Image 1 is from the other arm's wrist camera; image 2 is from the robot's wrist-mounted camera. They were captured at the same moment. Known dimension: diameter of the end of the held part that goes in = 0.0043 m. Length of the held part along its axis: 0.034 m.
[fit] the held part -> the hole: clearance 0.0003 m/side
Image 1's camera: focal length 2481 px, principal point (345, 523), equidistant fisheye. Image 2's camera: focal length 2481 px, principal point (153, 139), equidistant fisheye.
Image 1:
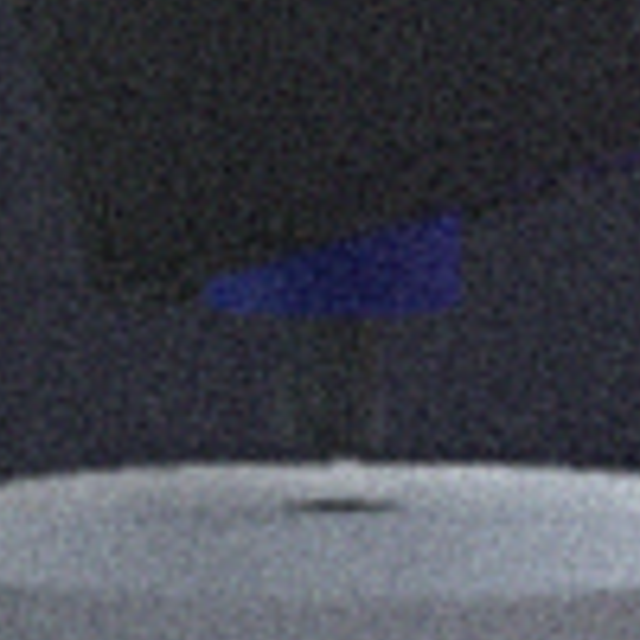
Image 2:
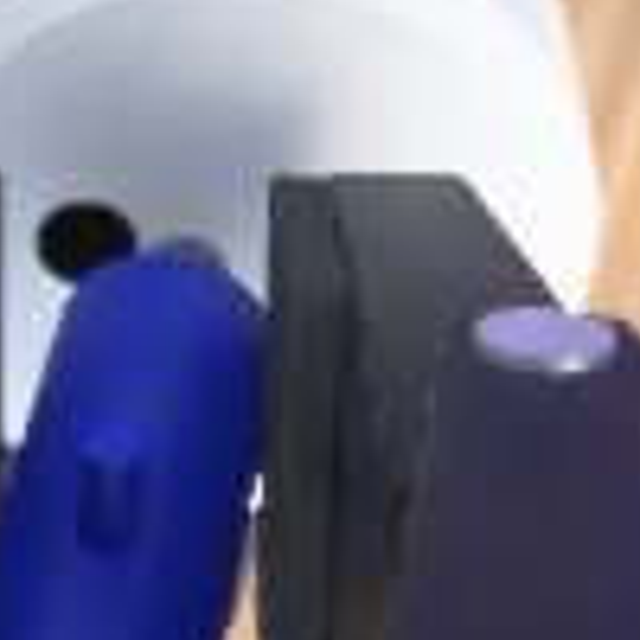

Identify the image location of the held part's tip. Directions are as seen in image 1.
(330, 444)

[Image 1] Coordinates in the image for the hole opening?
(341, 505)

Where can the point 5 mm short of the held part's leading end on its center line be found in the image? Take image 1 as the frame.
(332, 323)

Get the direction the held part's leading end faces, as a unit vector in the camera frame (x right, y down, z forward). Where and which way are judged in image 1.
[-0.01, 0.98, 0.20]

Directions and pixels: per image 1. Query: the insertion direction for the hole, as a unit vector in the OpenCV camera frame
[0.00, 1.00, 0.09]

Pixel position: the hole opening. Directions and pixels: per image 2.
(86, 244)

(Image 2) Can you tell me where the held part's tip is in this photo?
(186, 272)

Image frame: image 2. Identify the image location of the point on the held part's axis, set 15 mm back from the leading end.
(136, 474)

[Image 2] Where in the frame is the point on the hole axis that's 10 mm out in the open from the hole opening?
(72, 372)

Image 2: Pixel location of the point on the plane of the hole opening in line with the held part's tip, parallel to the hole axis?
(187, 247)

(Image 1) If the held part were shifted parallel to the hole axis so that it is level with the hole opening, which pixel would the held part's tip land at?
(331, 495)

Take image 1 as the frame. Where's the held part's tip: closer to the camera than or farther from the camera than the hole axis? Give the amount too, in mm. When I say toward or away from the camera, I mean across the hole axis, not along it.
5 mm farther

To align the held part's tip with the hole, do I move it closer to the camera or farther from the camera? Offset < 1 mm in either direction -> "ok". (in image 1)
closer

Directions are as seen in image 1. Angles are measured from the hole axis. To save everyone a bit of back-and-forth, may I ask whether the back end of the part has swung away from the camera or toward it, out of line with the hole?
Toward

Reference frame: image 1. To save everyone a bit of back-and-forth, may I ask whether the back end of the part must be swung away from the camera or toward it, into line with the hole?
Away
